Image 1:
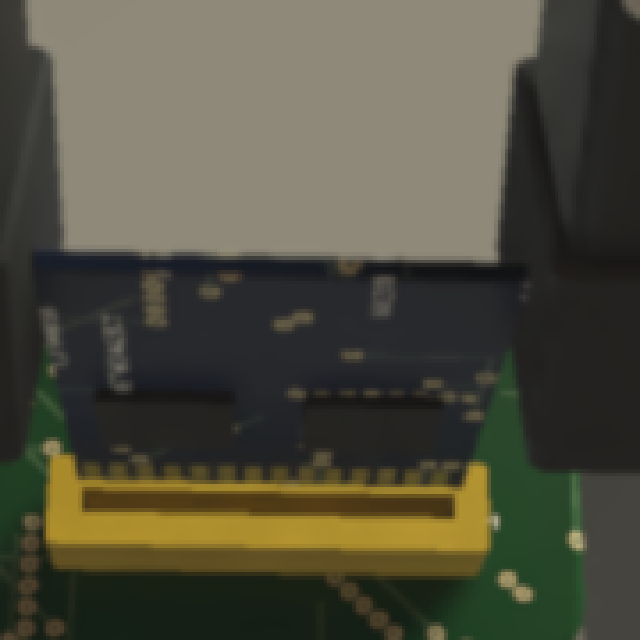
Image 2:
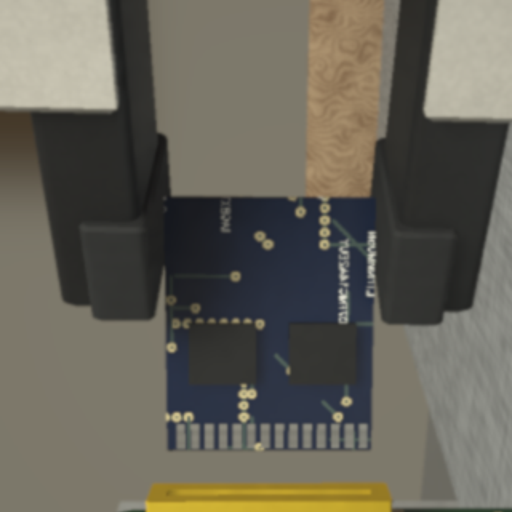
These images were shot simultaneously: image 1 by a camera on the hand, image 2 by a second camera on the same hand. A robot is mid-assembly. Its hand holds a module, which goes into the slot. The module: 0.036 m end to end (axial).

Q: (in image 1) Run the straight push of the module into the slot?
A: Yes. It's lined up and straight, so guide it straight in.
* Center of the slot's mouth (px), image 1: (269, 503)
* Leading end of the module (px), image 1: (271, 475)
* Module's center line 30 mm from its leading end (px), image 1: (279, 310)
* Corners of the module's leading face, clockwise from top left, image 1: (79, 461), (461, 469), (462, 489), (77, 481)
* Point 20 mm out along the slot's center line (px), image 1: (273, 409)
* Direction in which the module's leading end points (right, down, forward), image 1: [-0.05, 0.39, 0.92]
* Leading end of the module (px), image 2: (269, 449)
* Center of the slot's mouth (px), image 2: (269, 492)
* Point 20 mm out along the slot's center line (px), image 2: (270, 357)
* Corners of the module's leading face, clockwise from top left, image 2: (168, 447), (369, 447), (371, 450), (167, 451)
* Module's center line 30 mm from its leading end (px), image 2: (270, 241)
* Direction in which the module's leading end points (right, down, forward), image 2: [-0.01, 0.99, 0.13]
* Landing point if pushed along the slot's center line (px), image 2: (269, 492)
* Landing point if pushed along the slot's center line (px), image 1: (269, 502)
